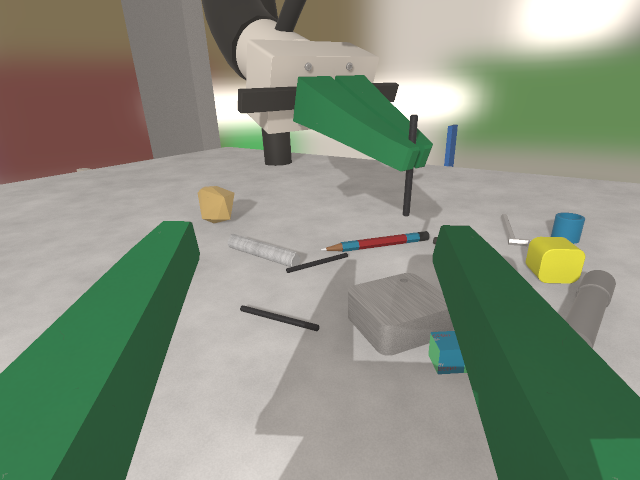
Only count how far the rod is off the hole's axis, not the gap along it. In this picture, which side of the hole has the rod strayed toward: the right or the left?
It has strayed toward the left.
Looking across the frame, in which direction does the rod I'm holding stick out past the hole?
To the left.
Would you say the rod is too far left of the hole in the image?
Yes
